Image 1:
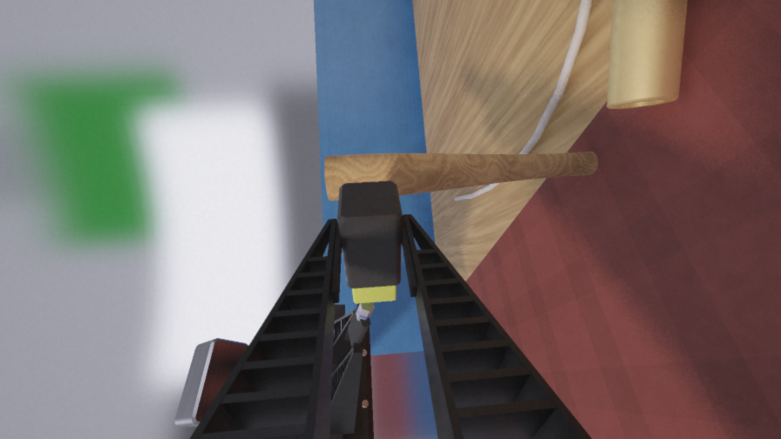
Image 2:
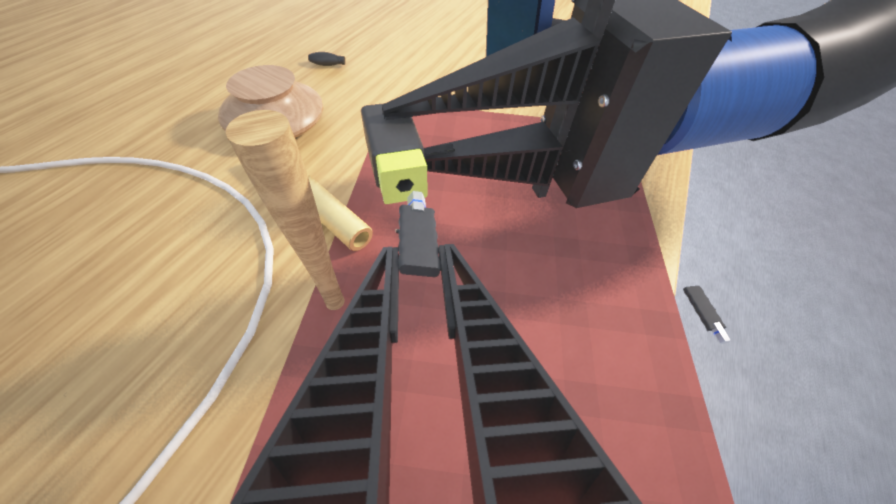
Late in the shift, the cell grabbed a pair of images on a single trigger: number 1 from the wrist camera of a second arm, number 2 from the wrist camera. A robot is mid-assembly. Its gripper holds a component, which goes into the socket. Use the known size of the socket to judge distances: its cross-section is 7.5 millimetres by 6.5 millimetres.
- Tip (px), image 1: [367, 304]
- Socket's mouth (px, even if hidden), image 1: [374, 283]
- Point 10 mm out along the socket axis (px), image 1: [375, 298]
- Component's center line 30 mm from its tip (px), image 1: [356, 330]
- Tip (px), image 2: [416, 197]
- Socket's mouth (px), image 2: [405, 185]
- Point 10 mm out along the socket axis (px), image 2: [410, 203]
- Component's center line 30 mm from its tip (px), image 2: [418, 249]
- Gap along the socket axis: 11.1 mm
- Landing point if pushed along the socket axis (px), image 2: [409, 178]
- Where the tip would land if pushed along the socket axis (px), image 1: [366, 288]
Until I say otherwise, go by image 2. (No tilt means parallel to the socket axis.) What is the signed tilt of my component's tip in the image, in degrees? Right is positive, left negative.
8.0°
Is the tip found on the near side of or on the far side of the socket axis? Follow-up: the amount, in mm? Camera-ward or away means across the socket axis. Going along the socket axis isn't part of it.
Near side, 3.0 mm
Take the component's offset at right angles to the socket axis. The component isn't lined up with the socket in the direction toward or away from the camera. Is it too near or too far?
Too near
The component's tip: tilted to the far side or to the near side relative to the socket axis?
Far side
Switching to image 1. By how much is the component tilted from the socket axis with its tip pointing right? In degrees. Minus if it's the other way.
13.2
